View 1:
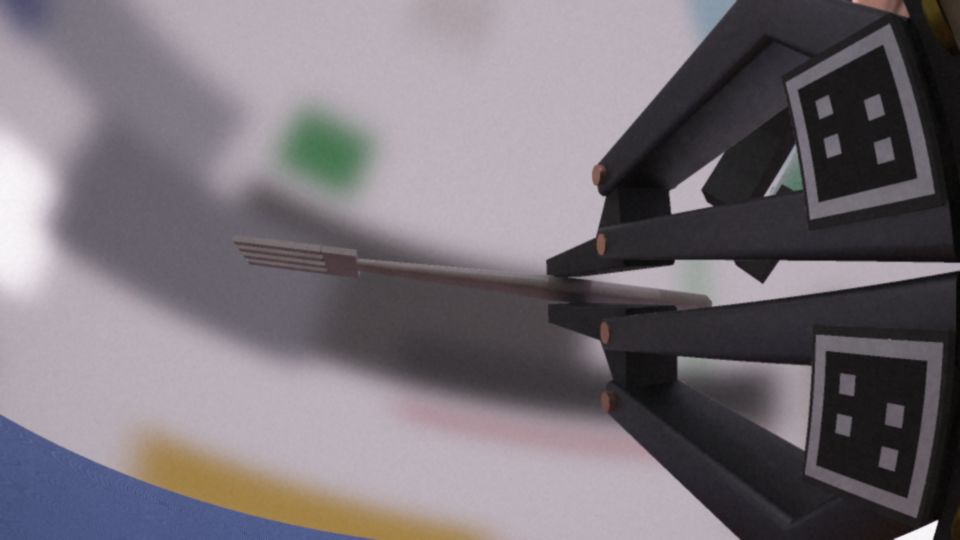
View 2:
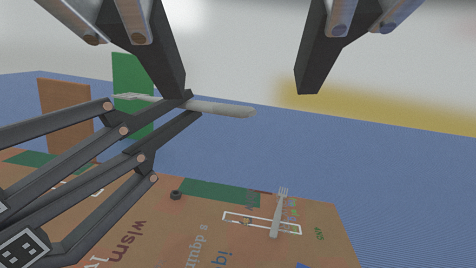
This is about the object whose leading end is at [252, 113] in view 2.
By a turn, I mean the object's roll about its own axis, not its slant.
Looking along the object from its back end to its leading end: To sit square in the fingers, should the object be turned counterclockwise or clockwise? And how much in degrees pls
Clockwise, 18°
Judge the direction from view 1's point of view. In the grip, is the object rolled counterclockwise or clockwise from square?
Counterclockwise
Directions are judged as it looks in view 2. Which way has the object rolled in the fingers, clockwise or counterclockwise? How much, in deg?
Clockwise, 18°
